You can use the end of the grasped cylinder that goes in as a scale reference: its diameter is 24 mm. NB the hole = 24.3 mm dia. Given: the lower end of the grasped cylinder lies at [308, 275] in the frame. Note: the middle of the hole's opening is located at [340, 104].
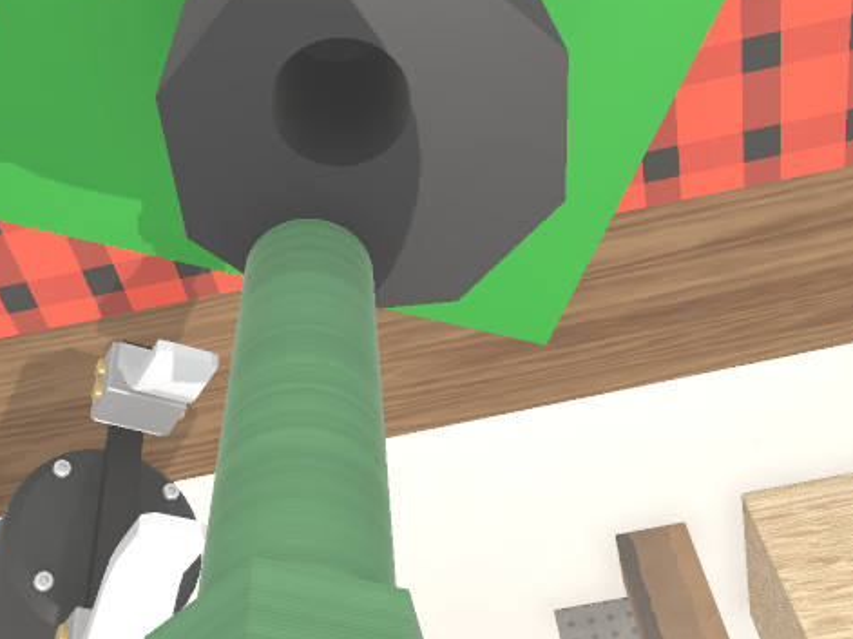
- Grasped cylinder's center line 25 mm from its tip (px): [306, 350]
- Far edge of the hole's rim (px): [340, 166]
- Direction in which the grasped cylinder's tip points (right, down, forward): [0.00, -0.48, 0.88]
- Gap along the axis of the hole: 3.4 mm
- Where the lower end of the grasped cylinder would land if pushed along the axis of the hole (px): [309, 265]
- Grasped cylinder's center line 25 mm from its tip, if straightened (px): [307, 361]
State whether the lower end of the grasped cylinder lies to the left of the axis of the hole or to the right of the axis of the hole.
Left
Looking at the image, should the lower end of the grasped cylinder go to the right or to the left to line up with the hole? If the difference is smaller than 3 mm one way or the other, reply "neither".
Right
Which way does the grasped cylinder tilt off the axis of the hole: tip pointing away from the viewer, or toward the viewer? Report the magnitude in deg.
5° away
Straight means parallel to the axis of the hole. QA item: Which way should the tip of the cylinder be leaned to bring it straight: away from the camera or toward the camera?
The tip should be leaned 5° toward the camera.
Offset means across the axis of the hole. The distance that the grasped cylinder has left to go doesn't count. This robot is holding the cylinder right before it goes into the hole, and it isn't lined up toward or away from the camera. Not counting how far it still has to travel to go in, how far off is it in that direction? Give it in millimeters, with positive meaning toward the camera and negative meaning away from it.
-33.6 mm
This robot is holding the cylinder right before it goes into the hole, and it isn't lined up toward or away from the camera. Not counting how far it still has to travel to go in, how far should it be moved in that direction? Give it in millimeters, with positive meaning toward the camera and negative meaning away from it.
+33.6 mm
